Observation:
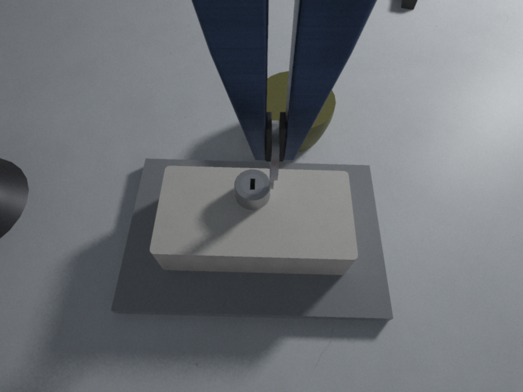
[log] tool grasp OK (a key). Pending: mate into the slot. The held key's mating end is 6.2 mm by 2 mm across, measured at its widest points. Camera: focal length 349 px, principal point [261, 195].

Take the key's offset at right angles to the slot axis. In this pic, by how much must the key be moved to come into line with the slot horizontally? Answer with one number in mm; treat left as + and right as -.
+10 mm

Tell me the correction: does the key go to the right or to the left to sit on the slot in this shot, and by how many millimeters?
To the left, 10 millimeters

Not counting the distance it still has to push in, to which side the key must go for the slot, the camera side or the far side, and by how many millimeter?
To the far side, 1 mm.

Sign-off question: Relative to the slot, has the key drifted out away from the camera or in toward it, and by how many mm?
In toward the camera, 1 mm

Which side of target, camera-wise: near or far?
Near.
